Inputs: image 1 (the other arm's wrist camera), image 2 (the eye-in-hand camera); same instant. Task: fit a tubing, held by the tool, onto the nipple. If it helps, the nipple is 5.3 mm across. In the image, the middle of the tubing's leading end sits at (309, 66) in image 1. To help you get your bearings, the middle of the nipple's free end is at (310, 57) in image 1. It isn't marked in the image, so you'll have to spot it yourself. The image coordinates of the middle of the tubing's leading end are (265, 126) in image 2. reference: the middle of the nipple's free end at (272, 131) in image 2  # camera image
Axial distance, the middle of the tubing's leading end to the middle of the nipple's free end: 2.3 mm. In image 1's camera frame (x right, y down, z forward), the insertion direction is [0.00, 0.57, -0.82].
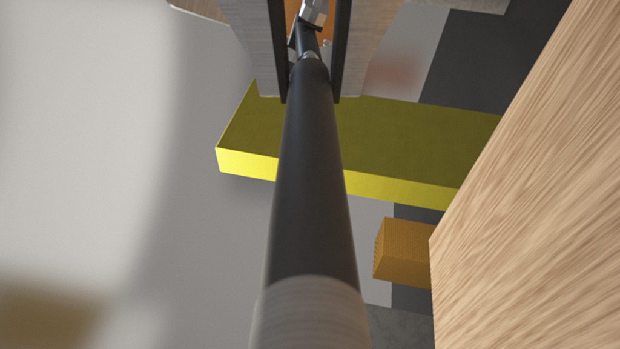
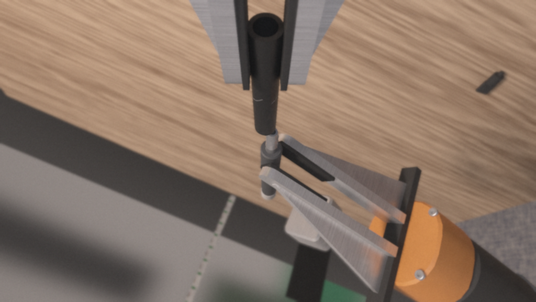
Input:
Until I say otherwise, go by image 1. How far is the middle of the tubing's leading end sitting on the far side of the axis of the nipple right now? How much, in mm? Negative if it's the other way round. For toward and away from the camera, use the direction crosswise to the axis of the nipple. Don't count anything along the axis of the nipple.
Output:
+3
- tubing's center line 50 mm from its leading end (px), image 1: (304, 28)
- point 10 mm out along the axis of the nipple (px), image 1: (310, 48)
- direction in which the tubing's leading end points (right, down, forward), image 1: [0.04, 0.58, -0.81]
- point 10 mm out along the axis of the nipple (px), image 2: (273, 119)
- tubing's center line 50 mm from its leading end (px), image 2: (265, 29)
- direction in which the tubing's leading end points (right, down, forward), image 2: [-0.01, 0.35, 0.94]
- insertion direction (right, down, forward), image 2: [-0.01, 0.39, 0.92]
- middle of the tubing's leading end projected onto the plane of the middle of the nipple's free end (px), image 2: (265, 128)
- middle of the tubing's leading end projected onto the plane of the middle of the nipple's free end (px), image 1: (309, 68)
